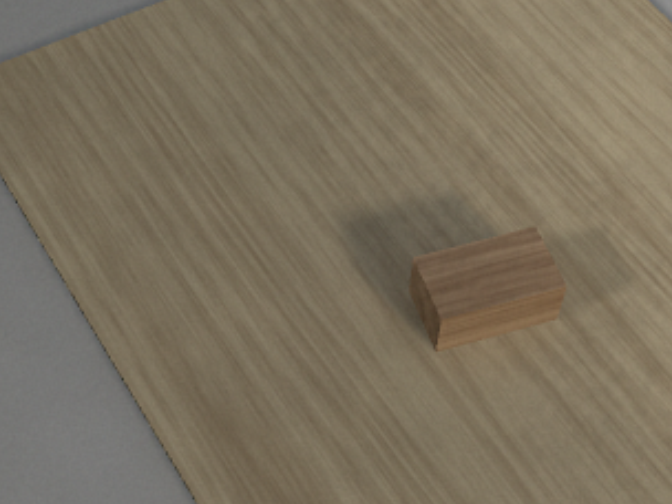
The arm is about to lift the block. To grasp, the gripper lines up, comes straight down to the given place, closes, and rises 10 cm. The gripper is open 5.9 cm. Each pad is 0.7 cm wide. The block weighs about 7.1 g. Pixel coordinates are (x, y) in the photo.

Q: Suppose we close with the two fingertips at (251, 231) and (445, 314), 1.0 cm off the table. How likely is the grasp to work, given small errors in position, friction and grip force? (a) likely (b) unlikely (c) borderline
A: b
